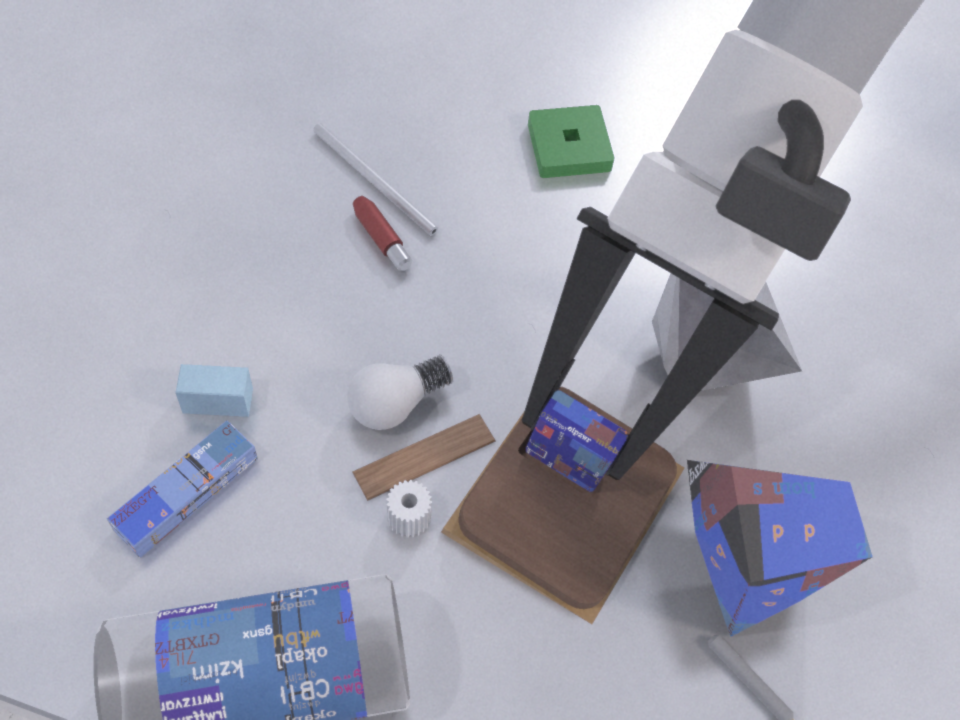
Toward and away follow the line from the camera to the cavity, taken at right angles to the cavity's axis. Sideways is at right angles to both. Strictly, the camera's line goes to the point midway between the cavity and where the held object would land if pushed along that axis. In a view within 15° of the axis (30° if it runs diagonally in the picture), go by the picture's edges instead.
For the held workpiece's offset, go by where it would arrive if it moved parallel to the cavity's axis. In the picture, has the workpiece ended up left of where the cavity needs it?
No
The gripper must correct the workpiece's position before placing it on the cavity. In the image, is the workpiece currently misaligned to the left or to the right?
To the right
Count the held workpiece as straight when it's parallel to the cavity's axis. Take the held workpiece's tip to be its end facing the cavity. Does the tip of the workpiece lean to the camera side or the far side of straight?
It leans to the far side, by 3°.
